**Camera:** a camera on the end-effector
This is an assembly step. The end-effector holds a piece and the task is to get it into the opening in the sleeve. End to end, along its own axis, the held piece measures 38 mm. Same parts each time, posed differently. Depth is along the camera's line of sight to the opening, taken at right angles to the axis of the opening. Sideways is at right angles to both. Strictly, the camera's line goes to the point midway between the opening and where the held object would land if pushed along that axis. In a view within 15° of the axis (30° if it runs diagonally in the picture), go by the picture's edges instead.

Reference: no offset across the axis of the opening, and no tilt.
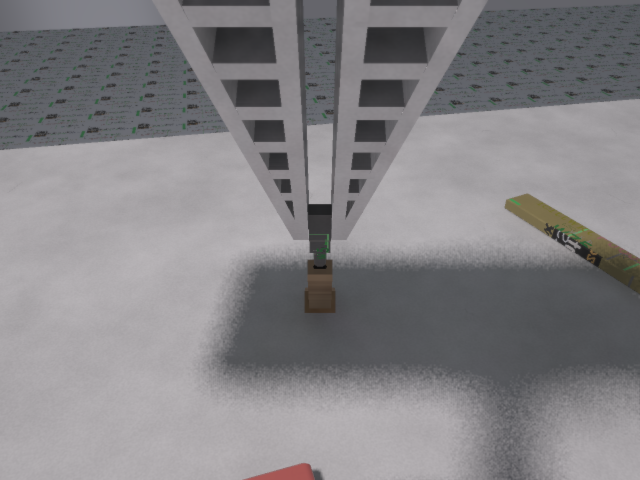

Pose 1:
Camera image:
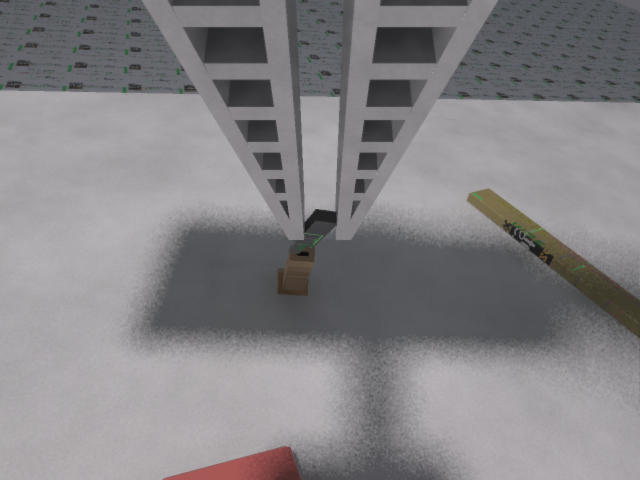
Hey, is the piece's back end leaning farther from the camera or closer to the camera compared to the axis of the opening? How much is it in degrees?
3 degrees closer

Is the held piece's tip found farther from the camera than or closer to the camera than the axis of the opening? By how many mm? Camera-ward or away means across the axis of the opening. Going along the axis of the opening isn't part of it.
1.6 mm closer

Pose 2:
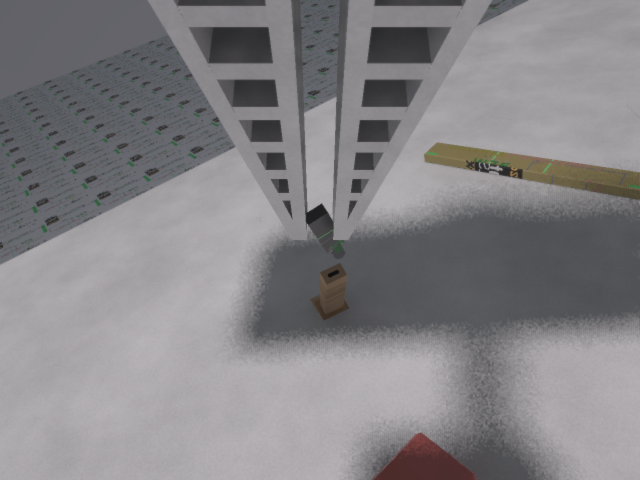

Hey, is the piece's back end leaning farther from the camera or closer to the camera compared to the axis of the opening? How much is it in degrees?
8 degrees closer

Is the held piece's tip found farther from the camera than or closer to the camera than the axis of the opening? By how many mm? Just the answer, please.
1.1 mm closer

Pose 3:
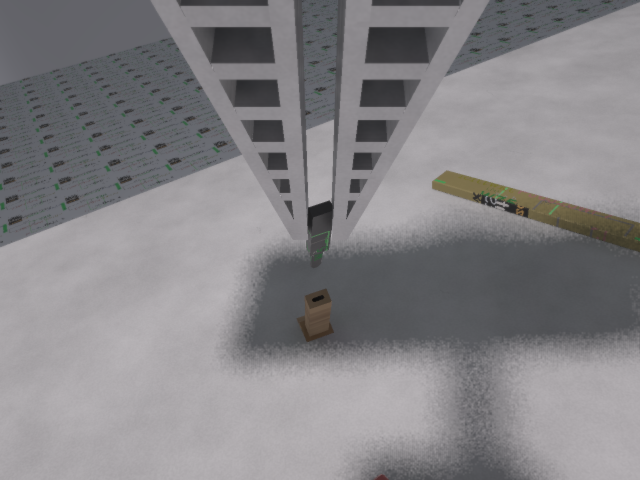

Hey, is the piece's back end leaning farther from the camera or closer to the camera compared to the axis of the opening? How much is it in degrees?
1 degree farther

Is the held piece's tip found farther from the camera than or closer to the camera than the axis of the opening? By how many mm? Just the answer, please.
4.3 mm farther

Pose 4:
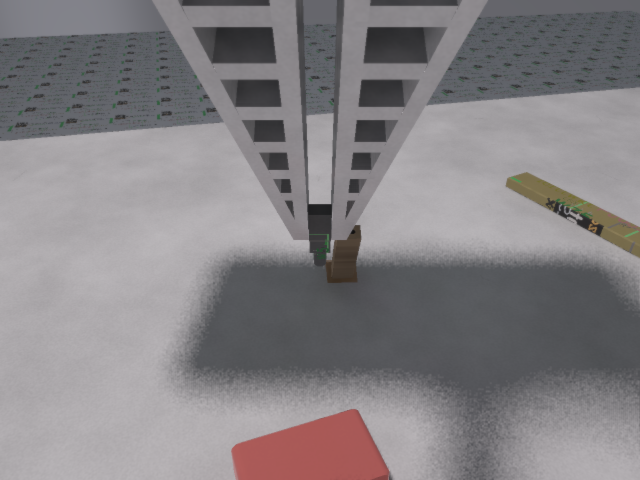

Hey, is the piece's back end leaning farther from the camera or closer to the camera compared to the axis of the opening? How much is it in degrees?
1 degree closer

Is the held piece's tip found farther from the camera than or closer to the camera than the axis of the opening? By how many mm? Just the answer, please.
14.9 mm closer

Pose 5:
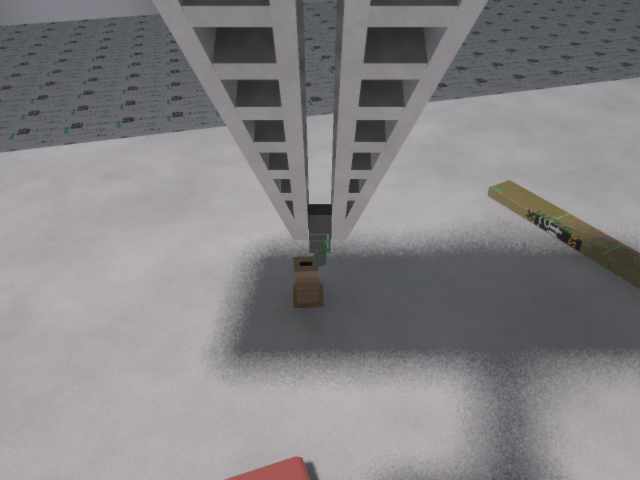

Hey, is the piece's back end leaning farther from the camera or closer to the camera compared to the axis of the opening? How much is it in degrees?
1 degree farther

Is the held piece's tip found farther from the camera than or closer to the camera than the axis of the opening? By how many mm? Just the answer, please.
2.4 mm closer

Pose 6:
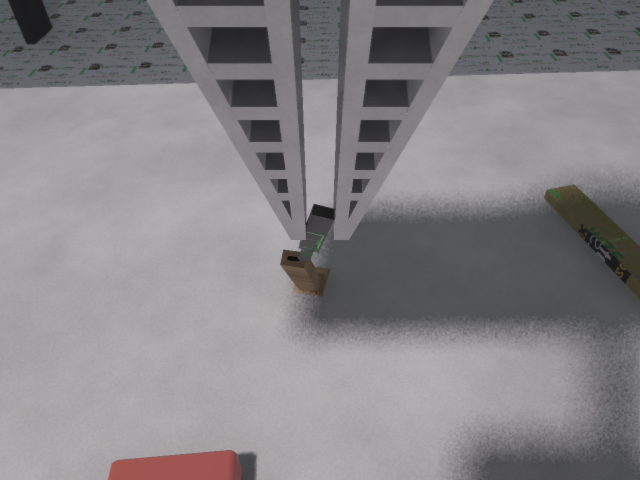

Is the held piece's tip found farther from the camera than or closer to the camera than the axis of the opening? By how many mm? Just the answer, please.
2.8 mm closer

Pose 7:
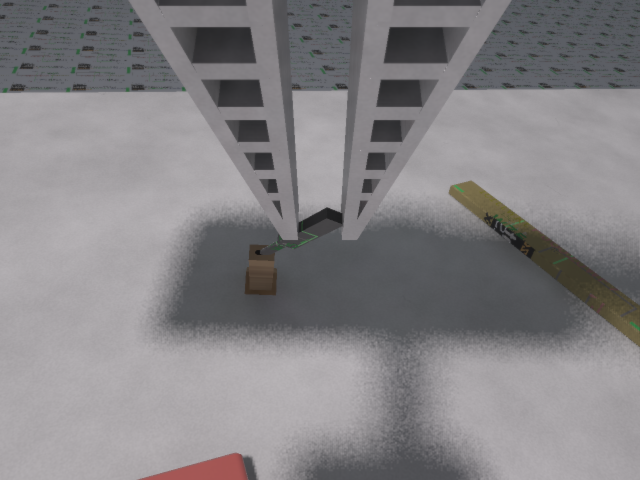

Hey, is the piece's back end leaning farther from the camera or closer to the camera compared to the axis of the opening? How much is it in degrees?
1 degree closer

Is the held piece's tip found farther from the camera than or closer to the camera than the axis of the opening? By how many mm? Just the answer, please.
1.2 mm closer
